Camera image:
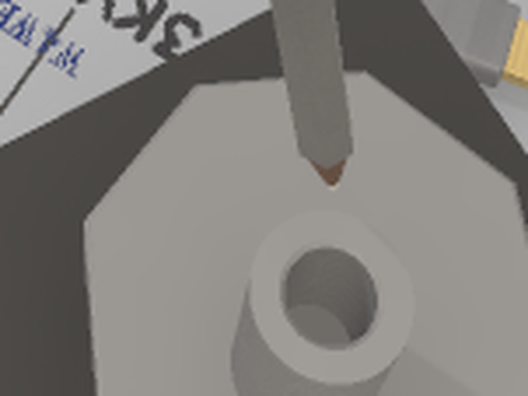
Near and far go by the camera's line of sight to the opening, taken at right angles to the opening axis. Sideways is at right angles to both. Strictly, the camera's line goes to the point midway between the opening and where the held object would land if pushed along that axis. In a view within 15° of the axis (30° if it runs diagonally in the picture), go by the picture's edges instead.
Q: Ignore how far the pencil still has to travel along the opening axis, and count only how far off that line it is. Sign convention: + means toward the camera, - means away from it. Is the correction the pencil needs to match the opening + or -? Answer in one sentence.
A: The correction is +.
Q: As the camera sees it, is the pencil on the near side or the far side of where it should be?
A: the far side
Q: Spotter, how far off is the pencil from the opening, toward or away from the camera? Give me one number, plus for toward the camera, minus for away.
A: -12 mm
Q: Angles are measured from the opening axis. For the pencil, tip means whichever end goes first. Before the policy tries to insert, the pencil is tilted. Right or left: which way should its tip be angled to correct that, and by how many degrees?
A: Left, 12.6 degrees
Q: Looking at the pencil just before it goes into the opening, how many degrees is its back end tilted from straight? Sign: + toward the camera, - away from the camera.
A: -2.5°
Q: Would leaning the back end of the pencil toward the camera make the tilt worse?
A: No
